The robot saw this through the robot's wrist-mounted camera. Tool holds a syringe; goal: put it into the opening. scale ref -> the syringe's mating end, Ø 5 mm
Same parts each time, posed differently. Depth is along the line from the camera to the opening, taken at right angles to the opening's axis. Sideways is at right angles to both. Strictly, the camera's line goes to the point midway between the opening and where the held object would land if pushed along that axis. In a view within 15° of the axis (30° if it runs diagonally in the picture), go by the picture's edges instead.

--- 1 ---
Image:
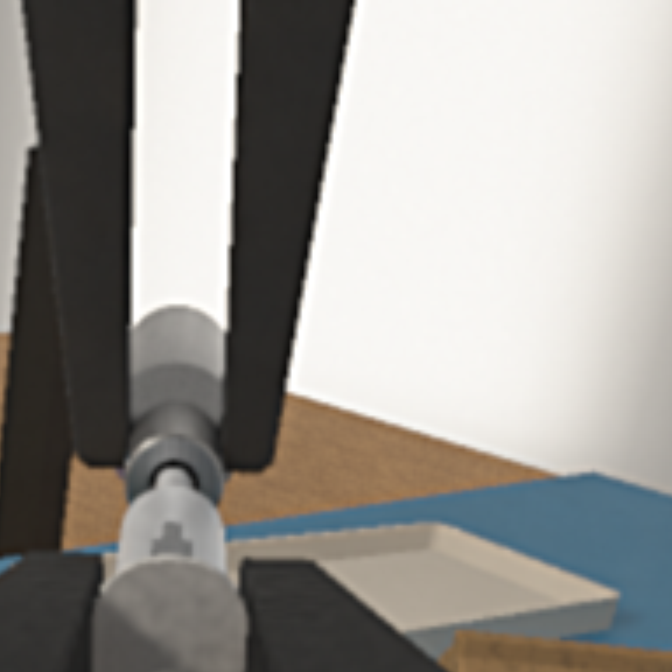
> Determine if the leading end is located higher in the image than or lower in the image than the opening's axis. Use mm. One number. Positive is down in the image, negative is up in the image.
0.0
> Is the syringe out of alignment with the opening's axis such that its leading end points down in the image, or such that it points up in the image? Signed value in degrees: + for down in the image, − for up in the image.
0
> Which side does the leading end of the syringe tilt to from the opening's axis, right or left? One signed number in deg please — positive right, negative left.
0
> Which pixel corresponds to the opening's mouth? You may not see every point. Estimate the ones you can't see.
(173, 485)
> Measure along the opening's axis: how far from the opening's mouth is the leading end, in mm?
Can't tell exactly from nearly end-on: roughly 0 to 6 mm. A look from the side would settle it.

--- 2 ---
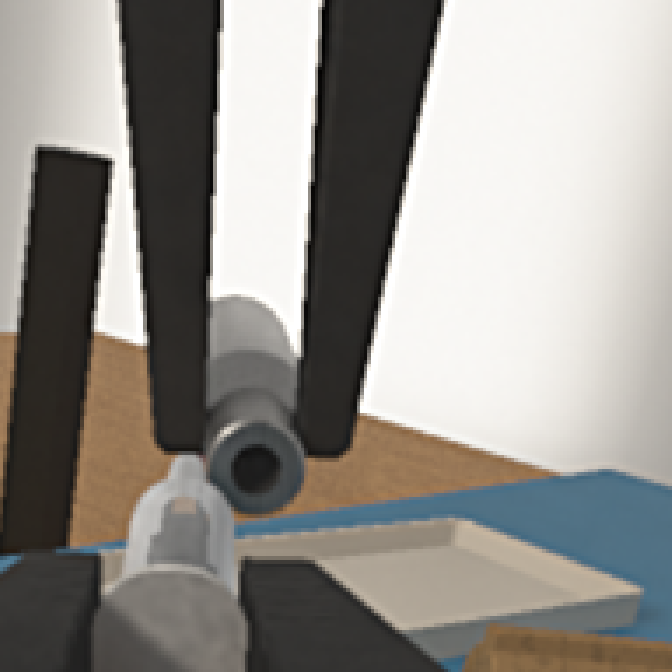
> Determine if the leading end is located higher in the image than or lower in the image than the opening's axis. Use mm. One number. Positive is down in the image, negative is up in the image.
-0.3
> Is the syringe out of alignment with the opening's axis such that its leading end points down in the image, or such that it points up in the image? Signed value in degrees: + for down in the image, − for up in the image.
-2
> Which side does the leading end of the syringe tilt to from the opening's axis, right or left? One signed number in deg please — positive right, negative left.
1
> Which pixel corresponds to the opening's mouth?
(256, 470)
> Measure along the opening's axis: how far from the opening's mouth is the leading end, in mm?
Can't tell exactly from nearly end-on: roughly 0 to 7 mm. A look from the side would settle it.

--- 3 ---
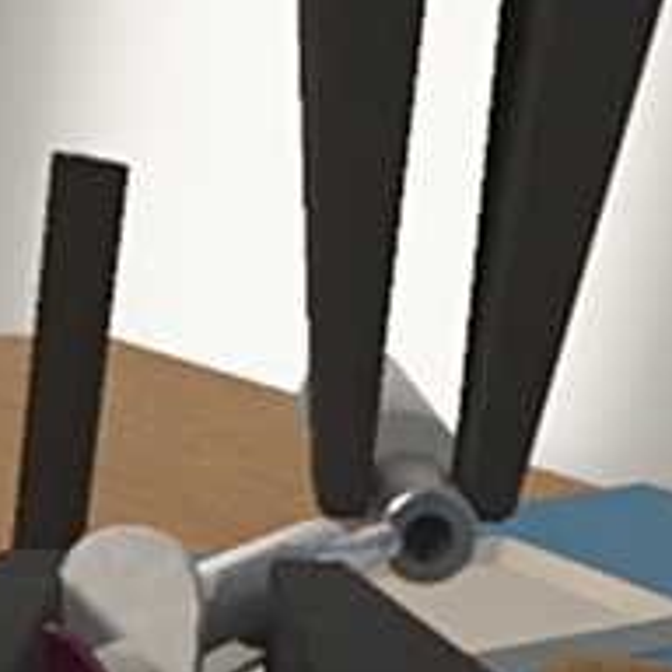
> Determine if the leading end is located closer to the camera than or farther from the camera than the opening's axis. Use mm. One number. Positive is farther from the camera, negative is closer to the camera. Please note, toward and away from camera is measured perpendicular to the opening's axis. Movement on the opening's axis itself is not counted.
-3.0
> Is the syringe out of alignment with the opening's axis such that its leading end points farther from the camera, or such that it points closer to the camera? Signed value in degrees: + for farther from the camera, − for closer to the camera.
17
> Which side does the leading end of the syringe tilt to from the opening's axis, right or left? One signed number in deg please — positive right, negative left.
18
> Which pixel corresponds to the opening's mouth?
(428, 538)
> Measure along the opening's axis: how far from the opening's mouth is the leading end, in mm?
2.7 mm

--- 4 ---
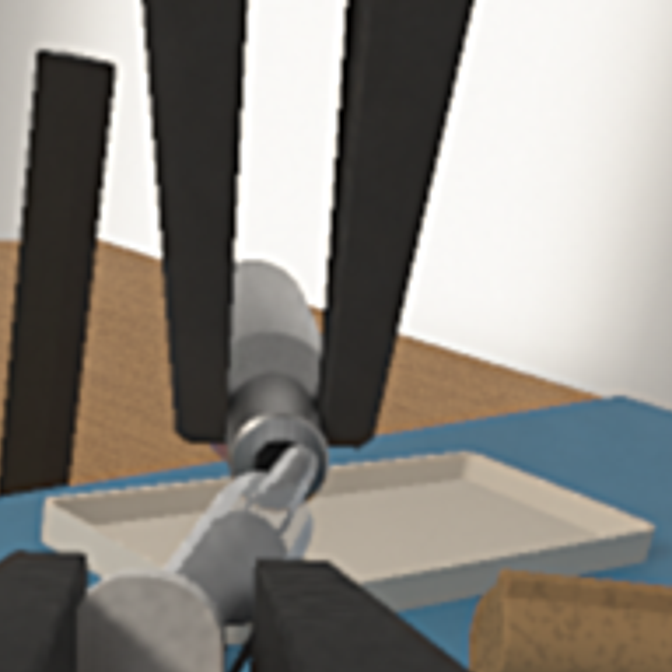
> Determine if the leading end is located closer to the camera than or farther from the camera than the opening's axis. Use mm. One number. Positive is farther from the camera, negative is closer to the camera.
0.0
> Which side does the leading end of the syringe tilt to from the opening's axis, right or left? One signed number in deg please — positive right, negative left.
13
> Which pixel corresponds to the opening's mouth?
(278, 464)
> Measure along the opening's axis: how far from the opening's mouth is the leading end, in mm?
1.8 mm

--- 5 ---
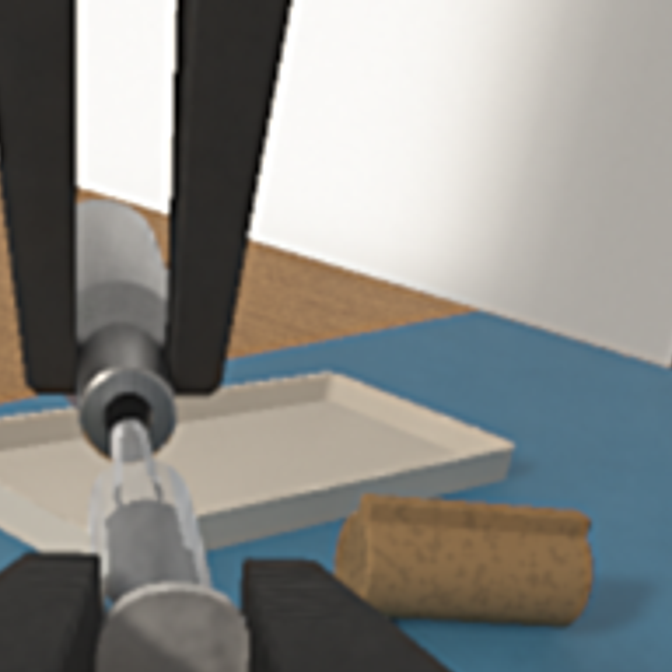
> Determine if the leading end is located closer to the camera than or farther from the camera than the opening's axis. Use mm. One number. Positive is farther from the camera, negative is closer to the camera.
0.3
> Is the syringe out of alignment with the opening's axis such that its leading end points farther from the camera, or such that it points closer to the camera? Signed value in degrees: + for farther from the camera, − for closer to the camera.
0
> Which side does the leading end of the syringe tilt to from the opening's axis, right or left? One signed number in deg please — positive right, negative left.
0
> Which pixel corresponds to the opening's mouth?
(128, 417)
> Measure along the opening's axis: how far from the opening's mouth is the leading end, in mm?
6.7 mm
